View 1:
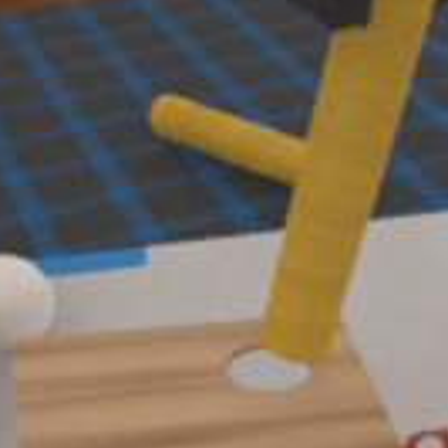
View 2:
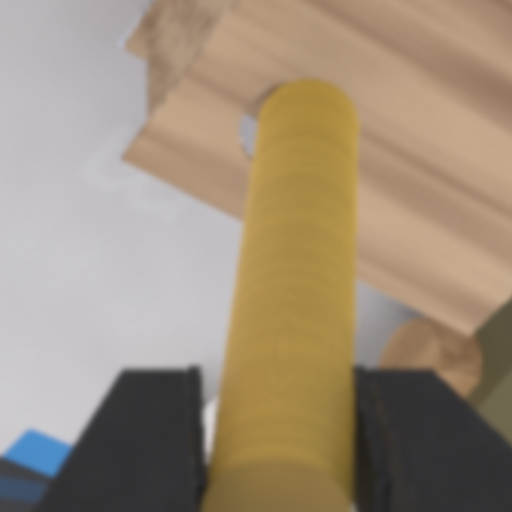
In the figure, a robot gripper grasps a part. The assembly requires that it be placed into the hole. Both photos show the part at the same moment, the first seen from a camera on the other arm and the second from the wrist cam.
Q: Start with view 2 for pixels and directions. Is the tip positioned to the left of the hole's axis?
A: No

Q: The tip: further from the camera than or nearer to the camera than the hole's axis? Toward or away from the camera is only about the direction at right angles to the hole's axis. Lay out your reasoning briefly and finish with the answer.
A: View 2: tip at (308, 125), hole at (297, 131)
View 1: tip at (294, 341), hole at (268, 366)
Let g be the gap along the axis, d the offset away from view 2's camera, and s the offset to the right in view 2
s ≈ 1.5 mm
In view 2 it looks -0.5 mm out along the axis: 0.58 g + 0.82 d - 0.01 s = -0.5
In view 1 it looks 4.6 mm out along the axis: 0.84 g + 0.32 d - 0.44 s = 4.6
Solving: g = 8.9 mm, d = -6.9 mm
=> Nearer

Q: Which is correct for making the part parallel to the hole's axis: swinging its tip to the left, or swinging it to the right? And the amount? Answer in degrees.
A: Left, 5°

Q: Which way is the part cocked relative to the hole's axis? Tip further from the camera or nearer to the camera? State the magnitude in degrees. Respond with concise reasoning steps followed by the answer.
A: If it were straight, the part would be seen about 35° from end-on
It's seen about 25° from end-on
Its rear end leans 35 - 25 = 10° nearer to the camera, so its tip points further from the camera
=> Further, 10°
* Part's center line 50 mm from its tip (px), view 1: (366, 80)
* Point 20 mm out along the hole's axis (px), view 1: (268, 272)
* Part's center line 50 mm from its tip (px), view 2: (291, 328)
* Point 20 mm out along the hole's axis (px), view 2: (308, 220)
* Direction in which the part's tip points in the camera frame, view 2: [0.13, -0.59, 0.79]
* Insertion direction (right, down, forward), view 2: [0.00, -0.73, 0.69]
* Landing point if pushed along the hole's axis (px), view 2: (302, 87)
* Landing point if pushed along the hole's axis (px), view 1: (294, 382)

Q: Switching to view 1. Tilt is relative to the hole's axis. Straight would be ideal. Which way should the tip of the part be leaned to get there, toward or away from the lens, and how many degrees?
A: Toward the lens, 2°
